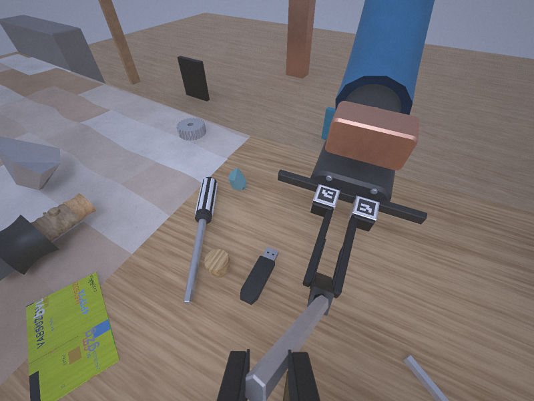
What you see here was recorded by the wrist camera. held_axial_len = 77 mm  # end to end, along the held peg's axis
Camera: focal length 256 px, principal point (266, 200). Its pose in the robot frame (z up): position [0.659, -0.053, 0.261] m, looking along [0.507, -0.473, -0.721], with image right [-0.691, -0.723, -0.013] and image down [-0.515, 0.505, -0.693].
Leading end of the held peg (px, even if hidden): (322, 301)
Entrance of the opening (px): (320, 301)
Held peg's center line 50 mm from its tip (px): (289, 344)
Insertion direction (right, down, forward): [0.22, 0.05, 0.98]
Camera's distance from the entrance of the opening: 15.0 cm
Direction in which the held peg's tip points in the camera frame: [0.42, 0.07, 0.91]
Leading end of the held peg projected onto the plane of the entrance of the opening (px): (322, 298)

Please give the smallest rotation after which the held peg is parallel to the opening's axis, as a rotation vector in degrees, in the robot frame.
[5, -7, 8]

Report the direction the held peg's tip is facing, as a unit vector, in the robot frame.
[0.13, -0.69, -0.71]

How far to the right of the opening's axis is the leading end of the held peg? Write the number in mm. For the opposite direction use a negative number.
1.0

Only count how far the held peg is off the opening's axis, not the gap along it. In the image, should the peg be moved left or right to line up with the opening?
Left

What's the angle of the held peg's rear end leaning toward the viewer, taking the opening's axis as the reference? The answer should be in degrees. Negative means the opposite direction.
1

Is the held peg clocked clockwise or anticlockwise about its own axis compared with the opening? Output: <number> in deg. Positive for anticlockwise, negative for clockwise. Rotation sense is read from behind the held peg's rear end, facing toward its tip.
20

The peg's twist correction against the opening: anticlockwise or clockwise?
The twist correction is clockwise.

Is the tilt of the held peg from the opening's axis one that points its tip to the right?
Yes

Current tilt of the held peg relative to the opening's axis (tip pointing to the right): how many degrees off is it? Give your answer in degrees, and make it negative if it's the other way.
12

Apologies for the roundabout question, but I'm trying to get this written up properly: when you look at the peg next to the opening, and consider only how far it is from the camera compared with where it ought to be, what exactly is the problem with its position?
It's too close to the camera
